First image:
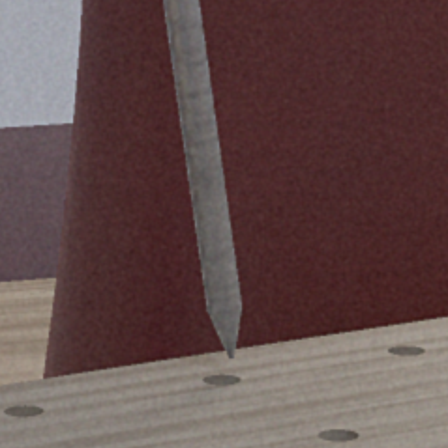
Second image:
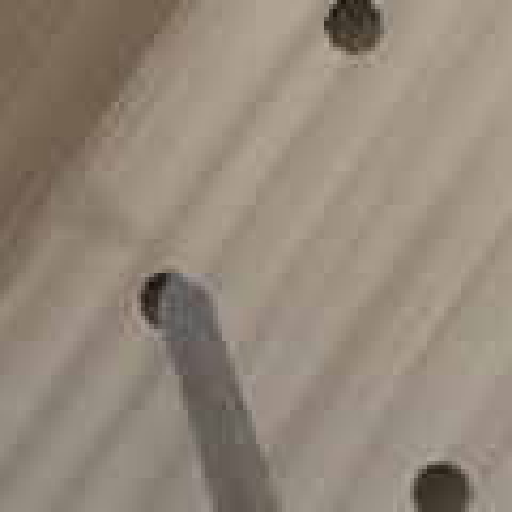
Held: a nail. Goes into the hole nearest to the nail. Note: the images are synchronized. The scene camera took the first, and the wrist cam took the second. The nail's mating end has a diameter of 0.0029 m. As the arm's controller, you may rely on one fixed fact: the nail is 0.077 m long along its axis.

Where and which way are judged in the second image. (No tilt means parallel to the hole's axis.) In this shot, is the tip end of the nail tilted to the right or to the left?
It's tilted to the right.
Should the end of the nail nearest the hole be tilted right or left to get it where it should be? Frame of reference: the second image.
left
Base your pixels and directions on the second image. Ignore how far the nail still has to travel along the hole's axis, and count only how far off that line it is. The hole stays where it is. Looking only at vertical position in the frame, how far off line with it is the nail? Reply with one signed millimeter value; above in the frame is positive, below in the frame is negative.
+2 mm
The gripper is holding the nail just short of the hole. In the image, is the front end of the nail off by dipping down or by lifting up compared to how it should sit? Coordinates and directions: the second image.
up
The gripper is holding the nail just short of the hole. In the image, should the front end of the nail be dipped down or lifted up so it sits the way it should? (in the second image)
down
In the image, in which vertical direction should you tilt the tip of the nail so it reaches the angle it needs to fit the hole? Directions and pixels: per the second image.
Down
